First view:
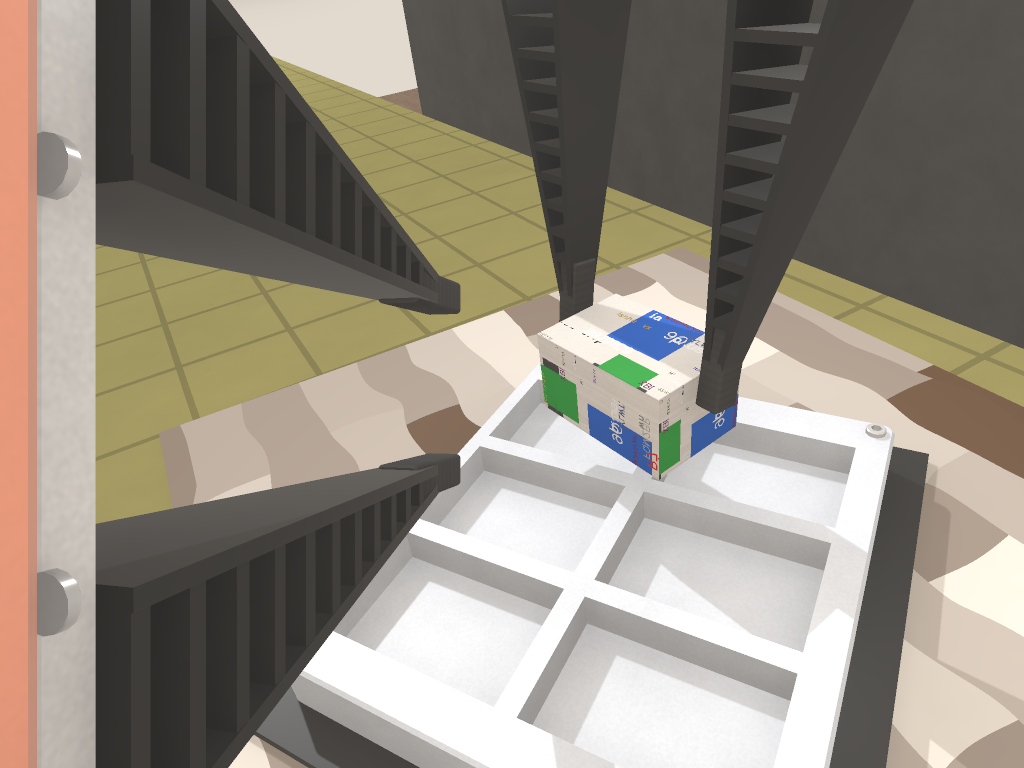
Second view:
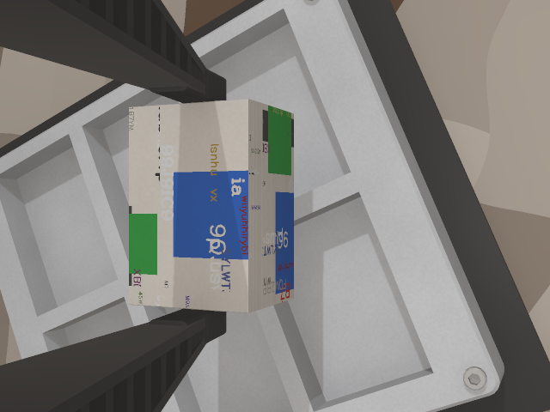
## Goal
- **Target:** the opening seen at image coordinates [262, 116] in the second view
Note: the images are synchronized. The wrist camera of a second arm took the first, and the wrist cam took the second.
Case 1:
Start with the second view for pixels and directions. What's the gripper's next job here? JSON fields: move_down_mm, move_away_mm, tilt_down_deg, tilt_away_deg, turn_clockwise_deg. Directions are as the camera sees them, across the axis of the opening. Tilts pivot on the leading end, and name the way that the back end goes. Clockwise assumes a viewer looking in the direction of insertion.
{"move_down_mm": -26.2, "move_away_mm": 5.1, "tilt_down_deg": -1, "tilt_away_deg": 0, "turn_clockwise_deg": -23}
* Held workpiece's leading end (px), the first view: (636, 416)
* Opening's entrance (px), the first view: (580, 421)
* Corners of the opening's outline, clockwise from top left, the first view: (538, 379), (671, 408), (632, 474), (488, 435)
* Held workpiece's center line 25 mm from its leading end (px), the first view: (635, 347)
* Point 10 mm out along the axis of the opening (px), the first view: (578, 398)
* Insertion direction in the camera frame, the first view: [0.11, 0.82, 0.56]
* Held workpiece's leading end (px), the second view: (238, 205)
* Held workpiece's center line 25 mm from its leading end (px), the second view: (191, 205)
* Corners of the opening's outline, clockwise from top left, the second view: (183, 66), (283, 8), (350, 172), (242, 222)
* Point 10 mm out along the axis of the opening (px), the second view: (248, 111)
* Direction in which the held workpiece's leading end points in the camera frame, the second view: [0.40, 0.00, 0.91]
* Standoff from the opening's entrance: 16.4 mm
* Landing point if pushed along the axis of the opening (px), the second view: (263, 206)
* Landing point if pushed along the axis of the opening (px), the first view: (637, 456)

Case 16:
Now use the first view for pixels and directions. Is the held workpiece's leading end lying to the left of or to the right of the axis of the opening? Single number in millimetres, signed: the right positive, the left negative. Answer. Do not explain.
+18.2

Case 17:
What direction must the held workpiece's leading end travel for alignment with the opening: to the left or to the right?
Left
